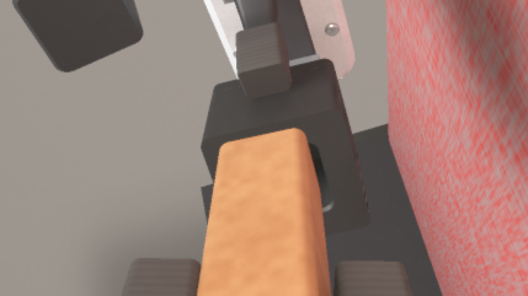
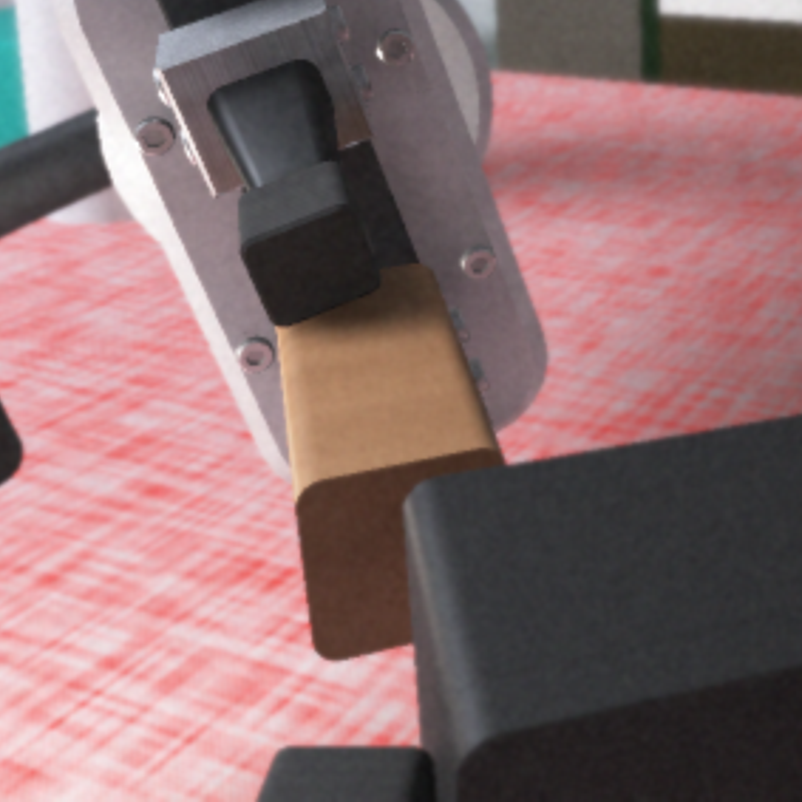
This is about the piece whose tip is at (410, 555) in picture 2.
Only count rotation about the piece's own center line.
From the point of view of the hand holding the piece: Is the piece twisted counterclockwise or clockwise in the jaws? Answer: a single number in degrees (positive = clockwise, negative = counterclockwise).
-15
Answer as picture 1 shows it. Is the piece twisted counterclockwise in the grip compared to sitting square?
yes
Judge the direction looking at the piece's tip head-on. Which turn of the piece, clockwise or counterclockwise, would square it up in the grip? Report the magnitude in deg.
counterclockwise, 15°
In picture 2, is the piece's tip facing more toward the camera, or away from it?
toward
